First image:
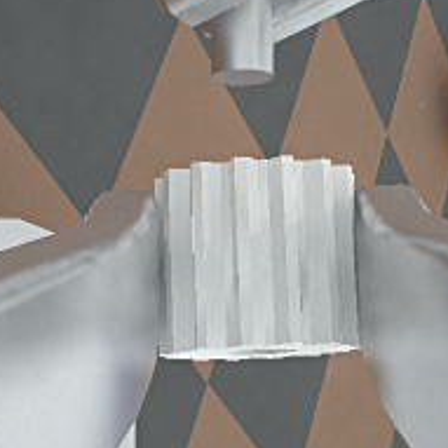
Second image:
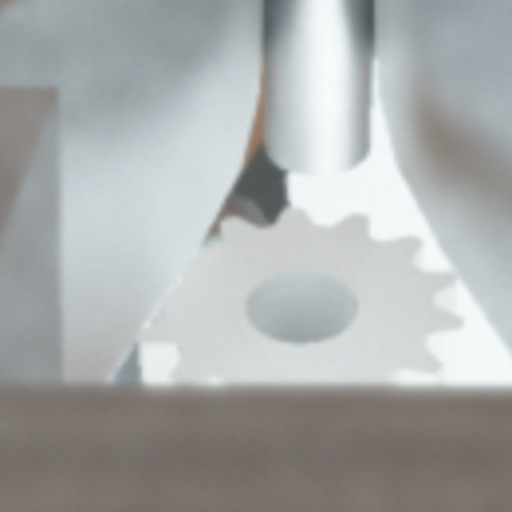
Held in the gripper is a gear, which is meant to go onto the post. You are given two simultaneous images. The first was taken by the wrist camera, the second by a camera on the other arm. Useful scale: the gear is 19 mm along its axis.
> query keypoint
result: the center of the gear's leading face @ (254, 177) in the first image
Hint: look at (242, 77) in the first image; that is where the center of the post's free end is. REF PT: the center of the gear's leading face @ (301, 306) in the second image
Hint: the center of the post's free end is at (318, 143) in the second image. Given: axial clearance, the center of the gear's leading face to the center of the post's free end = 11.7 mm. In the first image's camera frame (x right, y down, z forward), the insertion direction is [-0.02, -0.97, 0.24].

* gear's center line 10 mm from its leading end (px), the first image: (258, 268)
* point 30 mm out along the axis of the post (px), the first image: (247, 348)
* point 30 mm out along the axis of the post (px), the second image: (318, 498)
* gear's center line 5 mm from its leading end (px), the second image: (302, 367)
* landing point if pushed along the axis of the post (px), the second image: (301, 159)
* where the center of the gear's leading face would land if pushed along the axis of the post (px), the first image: (252, 73)

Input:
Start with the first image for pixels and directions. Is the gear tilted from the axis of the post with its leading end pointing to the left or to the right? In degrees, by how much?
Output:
1° left

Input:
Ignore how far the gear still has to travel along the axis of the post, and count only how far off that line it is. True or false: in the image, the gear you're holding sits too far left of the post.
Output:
False

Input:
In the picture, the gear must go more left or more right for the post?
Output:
More left

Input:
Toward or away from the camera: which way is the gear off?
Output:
Toward the camera

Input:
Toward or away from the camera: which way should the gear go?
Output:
Away from the camera
